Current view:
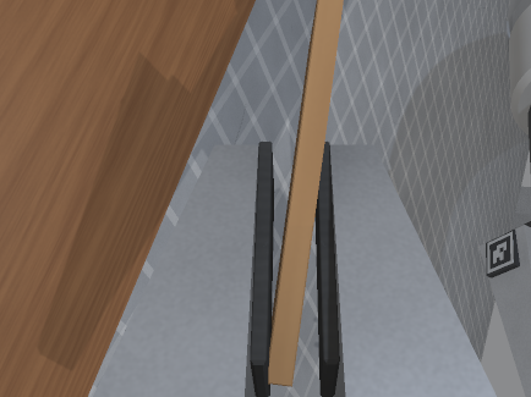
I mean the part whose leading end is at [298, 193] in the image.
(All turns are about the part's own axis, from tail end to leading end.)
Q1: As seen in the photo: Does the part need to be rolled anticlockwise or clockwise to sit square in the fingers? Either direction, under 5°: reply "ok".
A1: Anticlockwise

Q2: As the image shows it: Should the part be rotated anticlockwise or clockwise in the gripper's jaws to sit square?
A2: Anticlockwise
